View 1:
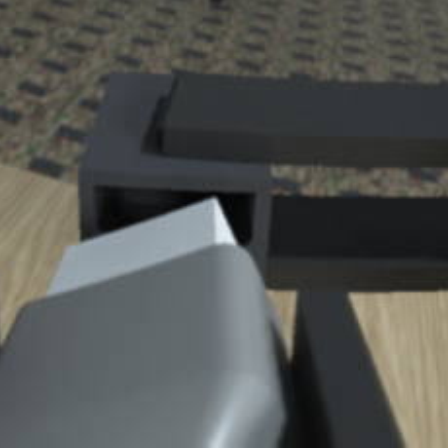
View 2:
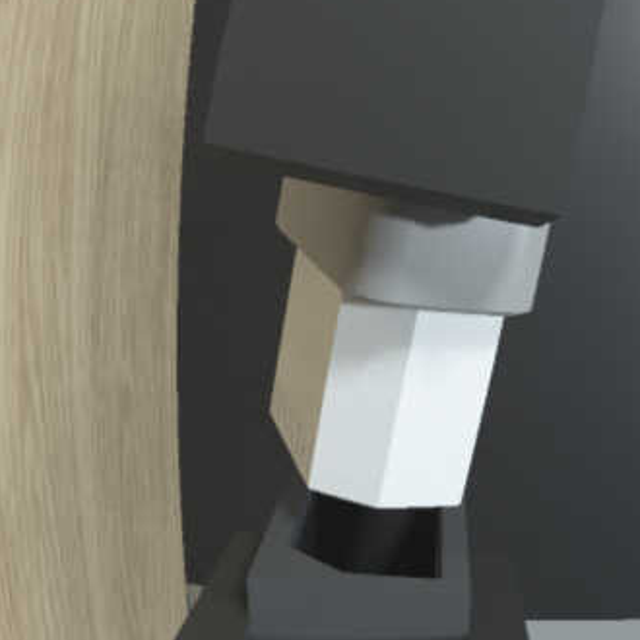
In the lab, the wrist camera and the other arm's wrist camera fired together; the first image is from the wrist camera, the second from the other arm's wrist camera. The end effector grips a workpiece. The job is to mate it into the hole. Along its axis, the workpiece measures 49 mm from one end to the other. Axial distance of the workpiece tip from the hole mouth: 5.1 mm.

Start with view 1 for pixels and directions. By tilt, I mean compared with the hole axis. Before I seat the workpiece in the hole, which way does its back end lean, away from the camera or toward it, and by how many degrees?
Toward the camera, by 8.3 degrees.

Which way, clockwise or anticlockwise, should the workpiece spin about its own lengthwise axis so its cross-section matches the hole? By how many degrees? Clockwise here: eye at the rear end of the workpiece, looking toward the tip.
clockwise, 24.3°

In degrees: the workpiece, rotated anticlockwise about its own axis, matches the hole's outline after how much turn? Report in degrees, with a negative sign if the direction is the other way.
-24.3

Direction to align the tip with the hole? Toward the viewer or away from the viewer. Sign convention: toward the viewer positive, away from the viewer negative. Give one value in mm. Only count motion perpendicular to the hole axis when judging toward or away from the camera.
+2.2

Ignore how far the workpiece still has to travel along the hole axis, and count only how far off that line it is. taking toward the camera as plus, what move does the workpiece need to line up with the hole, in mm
+2.2 mm

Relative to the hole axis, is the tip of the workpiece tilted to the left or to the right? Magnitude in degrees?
right, 1.0°

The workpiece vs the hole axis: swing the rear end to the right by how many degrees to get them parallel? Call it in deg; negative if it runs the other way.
+1.0
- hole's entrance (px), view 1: [173, 228]
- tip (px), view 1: [158, 261]
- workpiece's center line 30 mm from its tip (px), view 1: [139, 390]
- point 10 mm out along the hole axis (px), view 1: [170, 269]
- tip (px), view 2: [351, 451]
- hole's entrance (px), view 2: [371, 510]
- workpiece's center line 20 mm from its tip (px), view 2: [391, 240]
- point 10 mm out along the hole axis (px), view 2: [374, 411]
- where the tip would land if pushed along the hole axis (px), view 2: [350, 499]
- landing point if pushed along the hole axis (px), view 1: [160, 240]

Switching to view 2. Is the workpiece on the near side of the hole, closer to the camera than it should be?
No
